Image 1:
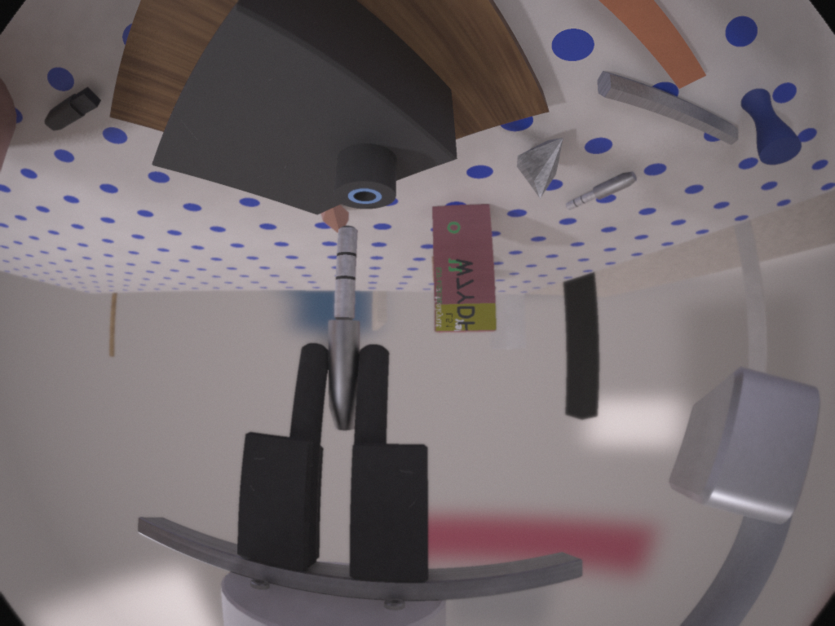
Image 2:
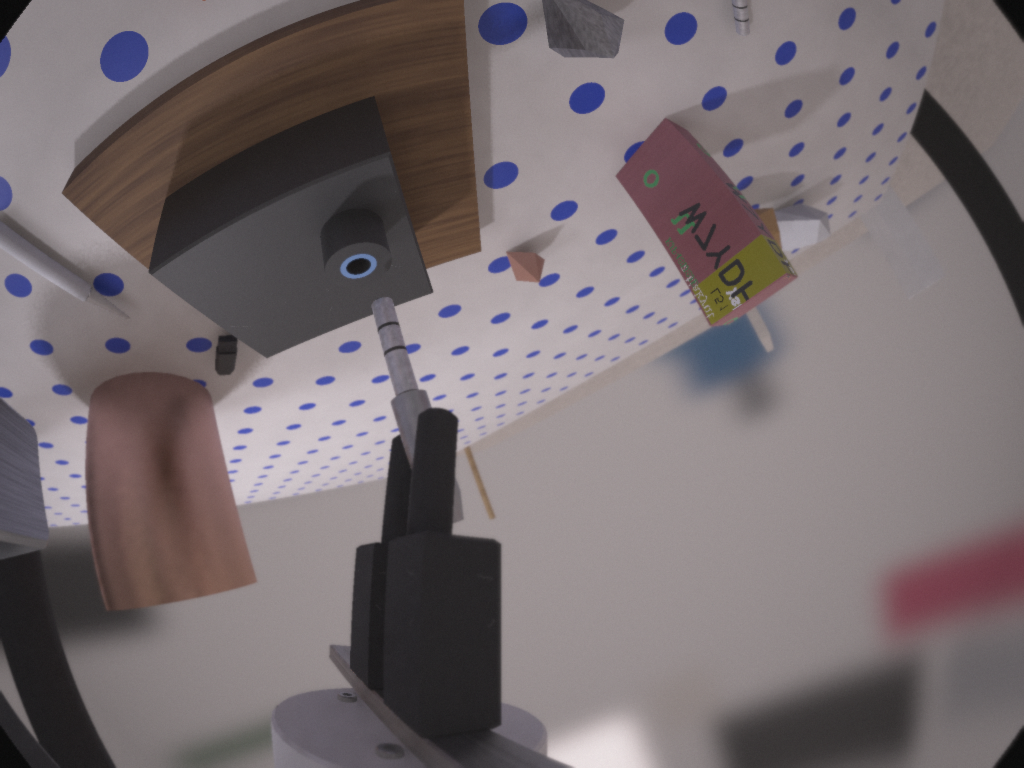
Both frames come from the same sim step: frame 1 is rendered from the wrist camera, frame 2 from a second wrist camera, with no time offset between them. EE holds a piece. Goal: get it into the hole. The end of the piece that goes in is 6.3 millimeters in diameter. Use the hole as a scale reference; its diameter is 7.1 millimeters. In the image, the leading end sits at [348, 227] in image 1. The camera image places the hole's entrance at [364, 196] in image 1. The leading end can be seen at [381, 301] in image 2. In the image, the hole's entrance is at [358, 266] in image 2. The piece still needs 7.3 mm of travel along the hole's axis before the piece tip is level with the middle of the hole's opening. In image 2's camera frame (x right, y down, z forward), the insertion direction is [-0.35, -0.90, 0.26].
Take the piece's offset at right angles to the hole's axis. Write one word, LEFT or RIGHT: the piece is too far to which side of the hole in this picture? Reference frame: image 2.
RIGHT
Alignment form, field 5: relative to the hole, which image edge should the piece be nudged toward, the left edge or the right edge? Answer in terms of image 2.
Left edge
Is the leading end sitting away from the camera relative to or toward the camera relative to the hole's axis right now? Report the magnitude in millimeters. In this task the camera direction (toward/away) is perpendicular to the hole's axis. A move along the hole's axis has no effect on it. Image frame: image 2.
away, 9.0 mm
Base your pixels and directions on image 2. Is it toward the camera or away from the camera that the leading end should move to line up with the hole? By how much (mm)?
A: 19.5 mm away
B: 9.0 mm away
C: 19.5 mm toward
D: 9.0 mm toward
D
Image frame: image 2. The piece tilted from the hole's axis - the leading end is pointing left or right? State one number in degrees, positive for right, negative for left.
-0.4
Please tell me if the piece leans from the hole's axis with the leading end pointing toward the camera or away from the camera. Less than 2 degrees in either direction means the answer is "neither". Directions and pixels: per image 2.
neither
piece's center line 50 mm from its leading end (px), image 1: [344, 385]
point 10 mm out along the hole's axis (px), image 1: [363, 226]
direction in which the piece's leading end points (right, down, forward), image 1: [0.00, -1.00, 0.08]
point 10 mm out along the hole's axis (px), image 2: [364, 295]
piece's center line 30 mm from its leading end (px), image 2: [408, 397]
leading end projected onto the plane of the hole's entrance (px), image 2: [376, 281]
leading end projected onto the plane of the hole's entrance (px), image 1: [349, 207]
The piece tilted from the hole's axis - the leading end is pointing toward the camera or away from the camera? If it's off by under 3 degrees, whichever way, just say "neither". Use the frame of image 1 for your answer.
neither
